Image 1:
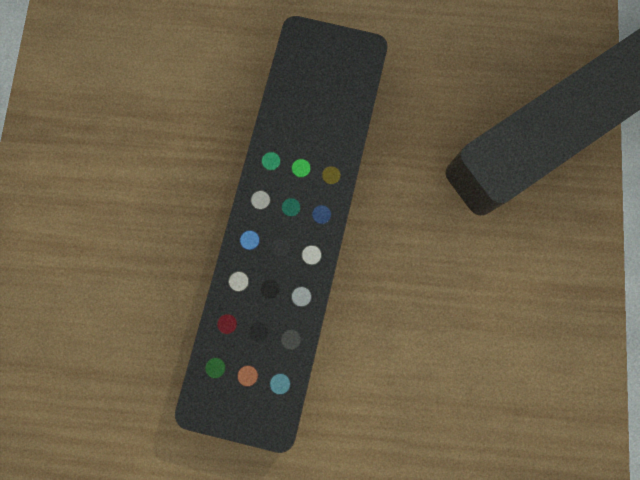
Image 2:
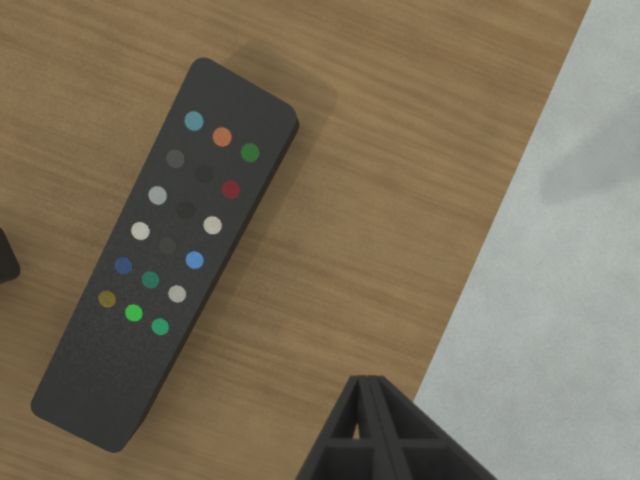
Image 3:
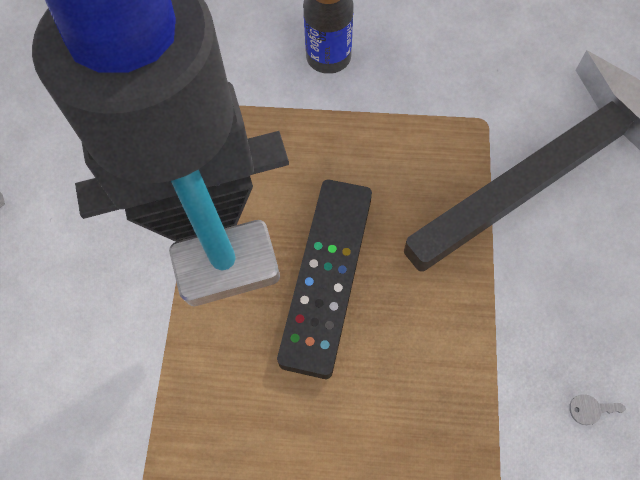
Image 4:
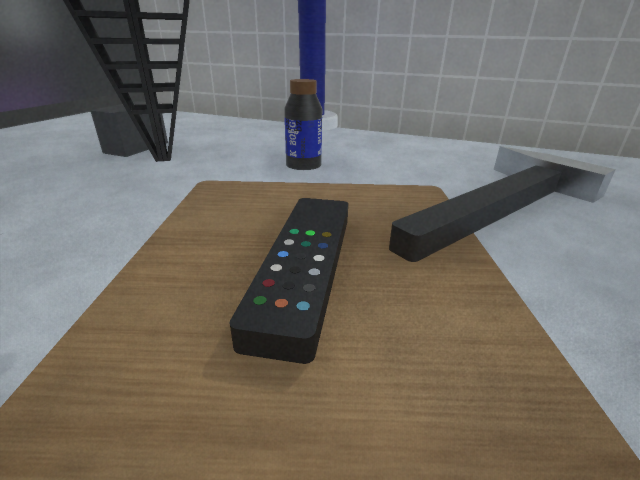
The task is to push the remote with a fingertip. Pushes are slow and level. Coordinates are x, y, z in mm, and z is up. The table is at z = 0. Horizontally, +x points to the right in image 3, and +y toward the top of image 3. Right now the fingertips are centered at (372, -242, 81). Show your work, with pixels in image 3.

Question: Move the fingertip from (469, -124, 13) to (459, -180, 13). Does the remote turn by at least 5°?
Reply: Center of mass: (327, 274)
Path: (347, 155) to (336, 212)
Looking along the push, its line passes 1 mm right of the center of mass.
That leaves almost no lever to turn it.
Answer: No
